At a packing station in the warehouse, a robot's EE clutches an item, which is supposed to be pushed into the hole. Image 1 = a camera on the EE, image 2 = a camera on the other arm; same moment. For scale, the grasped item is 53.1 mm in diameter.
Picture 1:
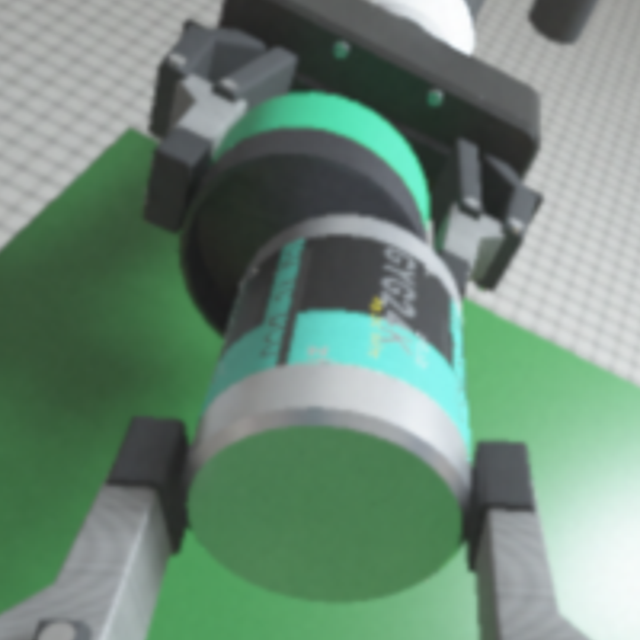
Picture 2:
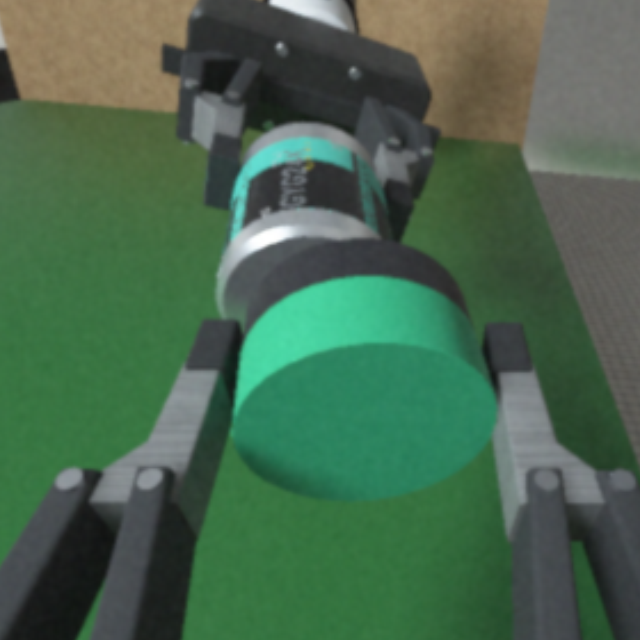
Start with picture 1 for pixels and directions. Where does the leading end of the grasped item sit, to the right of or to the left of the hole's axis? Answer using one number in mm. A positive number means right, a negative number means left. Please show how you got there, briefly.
Leading end at (351, 314), hole at (304, 276)
Gap along the axis ≈ 10.0 mm
Pushed straight in, it lands at (354, 292)
Its miss has a component of 52.1 px right
Scale that way ≈ 4.05 px/mm
Offset = 52.1 / 4.05 = 12.9 mm
Final answer: +12.9
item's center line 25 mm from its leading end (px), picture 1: (343, 379)
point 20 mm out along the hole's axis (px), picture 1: (294, 323)
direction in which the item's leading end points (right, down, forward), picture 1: [0.01, -0.72, 0.69]
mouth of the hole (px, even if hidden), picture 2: (359, 330)
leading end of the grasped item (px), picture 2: (312, 307)
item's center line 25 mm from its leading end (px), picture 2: (311, 256)
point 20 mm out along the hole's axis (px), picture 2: (354, 285)
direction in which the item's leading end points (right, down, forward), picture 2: [0.14, 0.70, -0.70]
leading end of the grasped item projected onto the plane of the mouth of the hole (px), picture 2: (312, 331)
